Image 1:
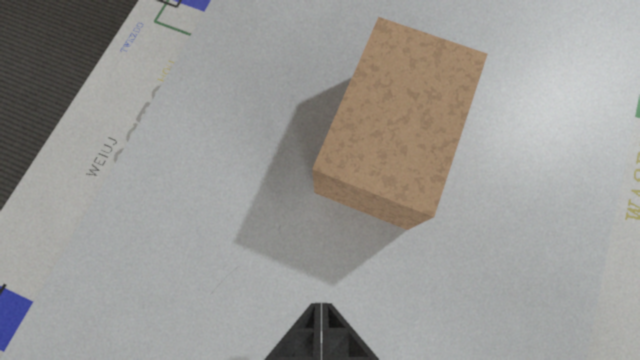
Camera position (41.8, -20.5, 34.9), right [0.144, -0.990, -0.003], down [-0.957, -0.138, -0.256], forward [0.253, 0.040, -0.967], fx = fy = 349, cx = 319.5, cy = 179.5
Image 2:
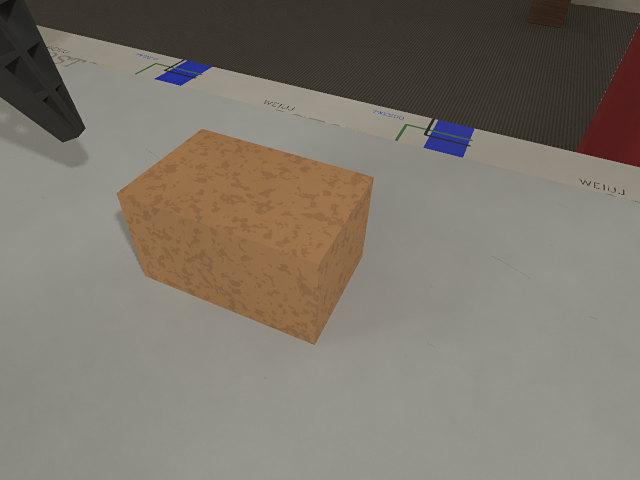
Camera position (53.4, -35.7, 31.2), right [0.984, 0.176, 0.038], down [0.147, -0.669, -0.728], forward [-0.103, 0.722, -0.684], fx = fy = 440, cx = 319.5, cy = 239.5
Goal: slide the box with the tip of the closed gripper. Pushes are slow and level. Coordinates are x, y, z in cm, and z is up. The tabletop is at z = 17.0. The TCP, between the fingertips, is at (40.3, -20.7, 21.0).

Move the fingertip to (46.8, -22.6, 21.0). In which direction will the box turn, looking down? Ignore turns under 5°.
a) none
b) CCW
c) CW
a
